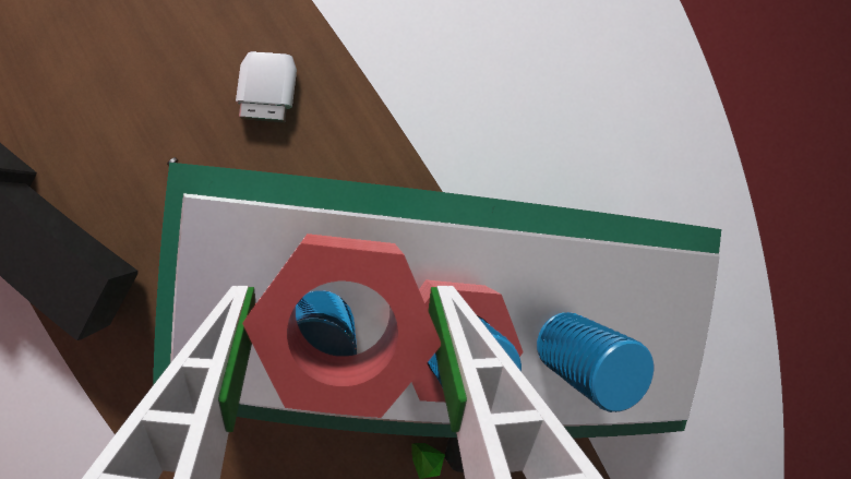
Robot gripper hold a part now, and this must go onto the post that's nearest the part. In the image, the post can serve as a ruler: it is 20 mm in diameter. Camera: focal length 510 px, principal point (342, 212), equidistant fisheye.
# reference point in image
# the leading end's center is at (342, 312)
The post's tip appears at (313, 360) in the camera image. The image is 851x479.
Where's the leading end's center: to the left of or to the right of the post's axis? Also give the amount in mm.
Right, 6.4 mm
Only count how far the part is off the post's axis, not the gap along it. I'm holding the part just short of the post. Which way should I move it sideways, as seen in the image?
Left.
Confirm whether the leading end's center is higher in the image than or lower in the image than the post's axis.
Higher
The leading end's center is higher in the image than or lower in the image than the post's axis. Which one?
Higher
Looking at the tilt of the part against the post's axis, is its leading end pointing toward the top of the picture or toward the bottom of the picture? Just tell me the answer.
Up
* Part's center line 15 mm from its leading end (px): (342, 332)
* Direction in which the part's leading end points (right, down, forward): [0.00, -0.06, 1.00]
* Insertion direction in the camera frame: [0.00, -0.01, 1.00]
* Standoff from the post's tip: 1.9 mm
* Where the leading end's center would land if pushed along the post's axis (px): (342, 310)
